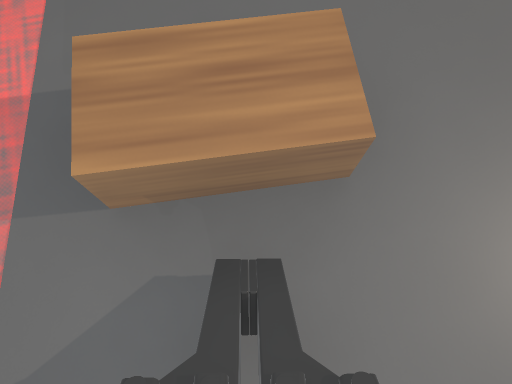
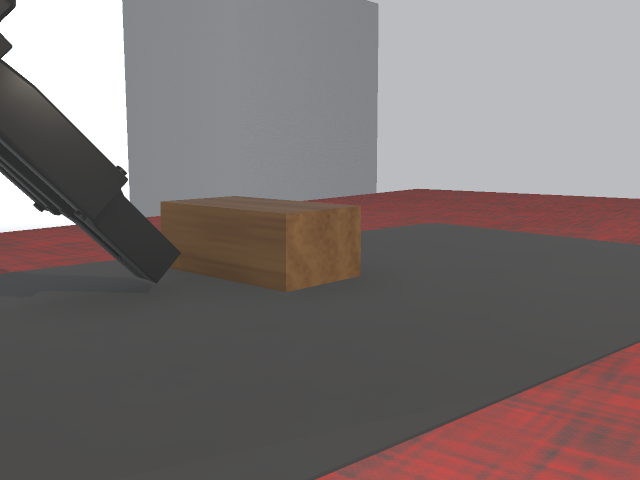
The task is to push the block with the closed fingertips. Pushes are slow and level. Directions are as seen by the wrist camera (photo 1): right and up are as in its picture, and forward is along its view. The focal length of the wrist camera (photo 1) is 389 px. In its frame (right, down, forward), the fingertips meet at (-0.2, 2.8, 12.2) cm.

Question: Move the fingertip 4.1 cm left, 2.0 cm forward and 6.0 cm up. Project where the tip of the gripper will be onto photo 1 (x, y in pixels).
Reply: (136, 104)

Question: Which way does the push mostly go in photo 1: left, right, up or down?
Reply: up

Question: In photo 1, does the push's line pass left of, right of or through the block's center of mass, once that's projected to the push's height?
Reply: Left of it

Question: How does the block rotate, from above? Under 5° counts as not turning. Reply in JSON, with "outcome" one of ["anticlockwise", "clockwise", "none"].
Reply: {"outcome": "clockwise"}

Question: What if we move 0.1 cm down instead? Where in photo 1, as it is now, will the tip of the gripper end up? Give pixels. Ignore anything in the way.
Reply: (248, 282)

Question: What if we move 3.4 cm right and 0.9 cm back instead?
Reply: (366, 287)
